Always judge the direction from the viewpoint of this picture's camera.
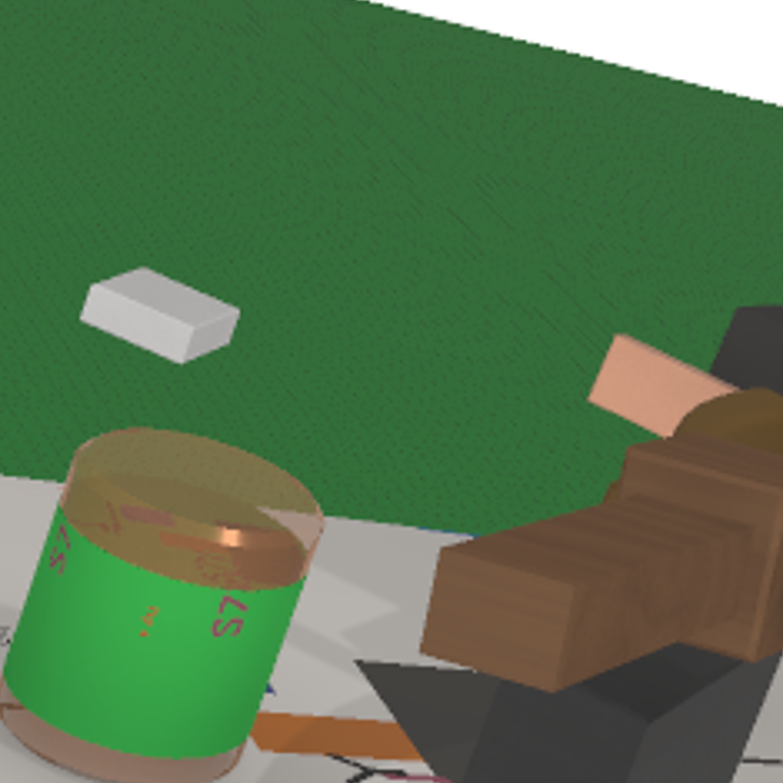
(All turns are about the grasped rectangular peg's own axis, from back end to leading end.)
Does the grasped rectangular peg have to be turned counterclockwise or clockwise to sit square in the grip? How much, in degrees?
clockwise, 11°
